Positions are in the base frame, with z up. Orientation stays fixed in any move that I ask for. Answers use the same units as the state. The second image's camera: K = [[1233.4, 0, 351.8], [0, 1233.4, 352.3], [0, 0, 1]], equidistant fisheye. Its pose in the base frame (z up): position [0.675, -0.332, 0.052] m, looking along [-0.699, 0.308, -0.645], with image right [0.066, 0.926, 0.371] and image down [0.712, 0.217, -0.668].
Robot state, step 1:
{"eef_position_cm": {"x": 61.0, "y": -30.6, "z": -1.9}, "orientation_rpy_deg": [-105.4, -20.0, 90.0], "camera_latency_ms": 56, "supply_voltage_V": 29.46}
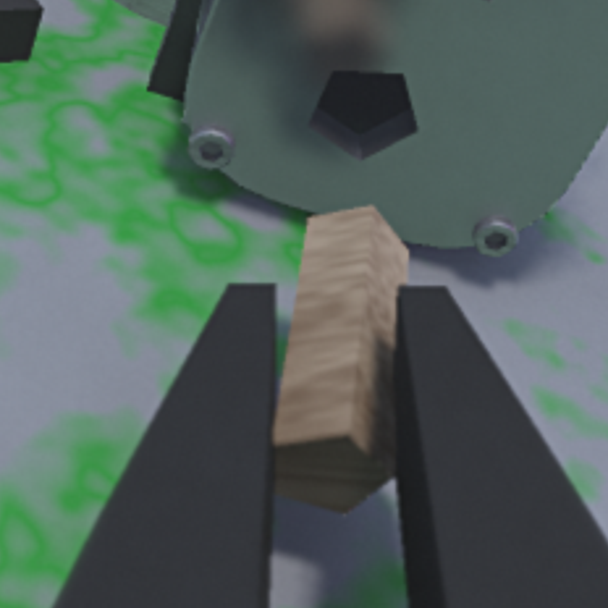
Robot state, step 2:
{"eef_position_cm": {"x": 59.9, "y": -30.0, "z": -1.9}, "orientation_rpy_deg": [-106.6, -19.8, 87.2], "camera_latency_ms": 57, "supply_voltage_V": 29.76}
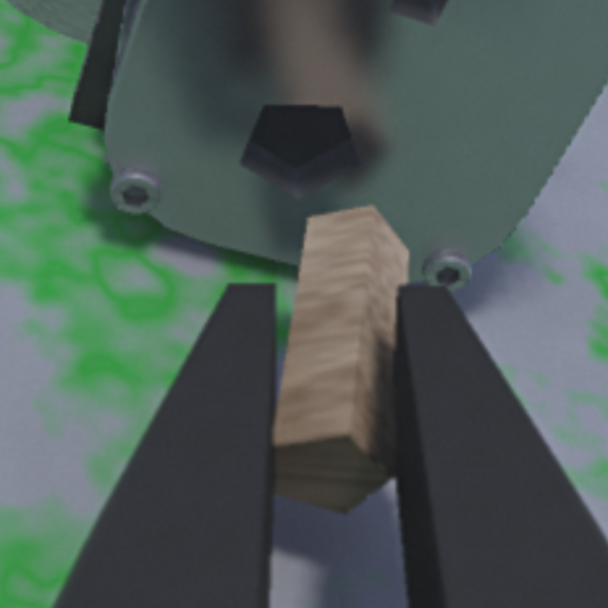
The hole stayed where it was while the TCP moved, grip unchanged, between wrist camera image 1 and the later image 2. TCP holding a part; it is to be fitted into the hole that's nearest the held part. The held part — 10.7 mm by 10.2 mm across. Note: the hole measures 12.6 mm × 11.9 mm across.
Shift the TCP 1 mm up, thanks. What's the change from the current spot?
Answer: {"x": 0.0, "y": 0.0, "z": 0.1}
